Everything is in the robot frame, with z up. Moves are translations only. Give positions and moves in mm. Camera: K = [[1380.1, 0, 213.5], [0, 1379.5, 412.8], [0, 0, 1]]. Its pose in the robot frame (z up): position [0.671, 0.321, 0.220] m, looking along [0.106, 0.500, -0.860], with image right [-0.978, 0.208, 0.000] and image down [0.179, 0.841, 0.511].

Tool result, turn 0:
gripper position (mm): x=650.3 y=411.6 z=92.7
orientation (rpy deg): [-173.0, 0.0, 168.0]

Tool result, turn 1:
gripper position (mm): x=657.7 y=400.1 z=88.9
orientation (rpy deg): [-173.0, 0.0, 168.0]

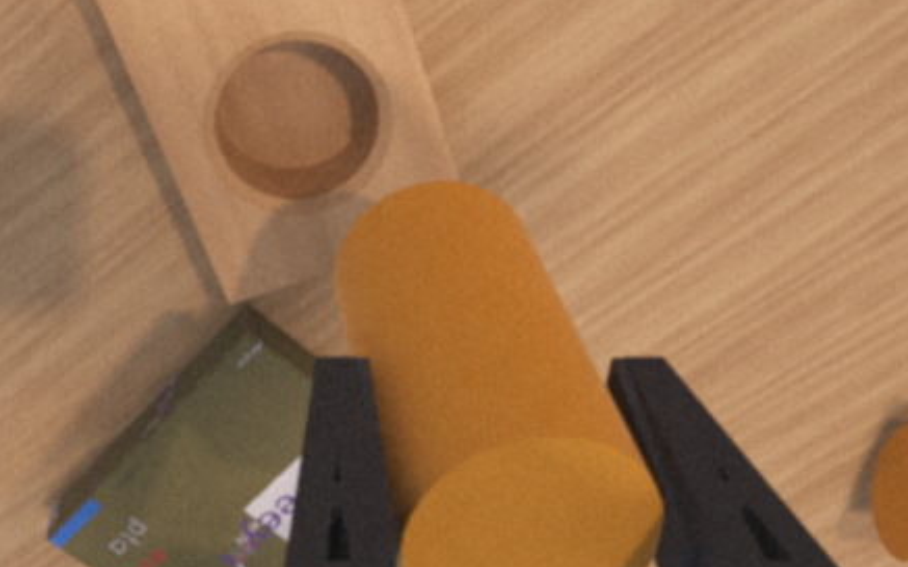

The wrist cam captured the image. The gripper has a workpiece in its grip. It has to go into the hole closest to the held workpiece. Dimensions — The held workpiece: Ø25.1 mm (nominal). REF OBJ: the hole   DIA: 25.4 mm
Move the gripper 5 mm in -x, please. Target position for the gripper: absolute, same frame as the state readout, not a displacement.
x=652.7 y=400.1 z=88.9
